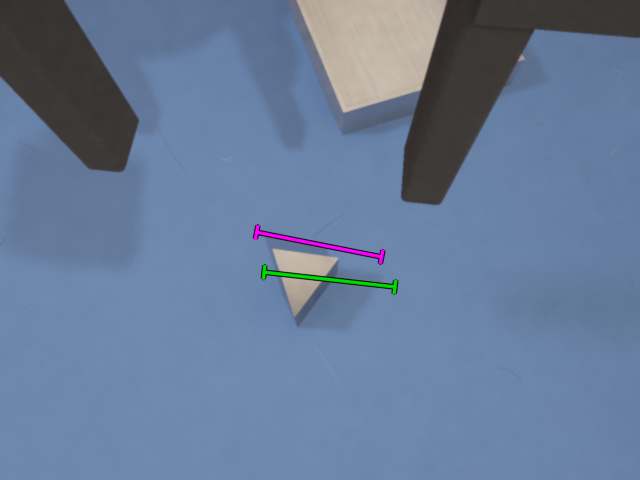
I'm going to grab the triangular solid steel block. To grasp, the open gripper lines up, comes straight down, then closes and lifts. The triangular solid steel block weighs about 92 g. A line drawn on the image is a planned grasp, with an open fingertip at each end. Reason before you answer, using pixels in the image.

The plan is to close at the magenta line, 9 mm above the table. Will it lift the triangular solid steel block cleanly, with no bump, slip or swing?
Open fingertips: [256, 232] and [381, 256]
Way in: clear.
Between the pads: nothing. They close 3 mm to the side of it.
Answer: No.
